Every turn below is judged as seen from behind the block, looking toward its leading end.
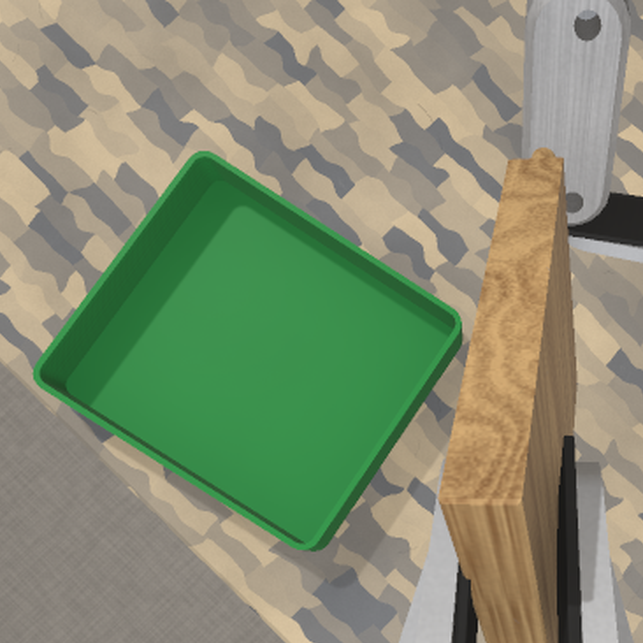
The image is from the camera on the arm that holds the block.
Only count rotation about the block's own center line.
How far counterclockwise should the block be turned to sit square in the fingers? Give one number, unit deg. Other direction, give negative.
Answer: -7
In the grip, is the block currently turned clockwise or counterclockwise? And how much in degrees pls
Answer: Counterclockwise, 7°
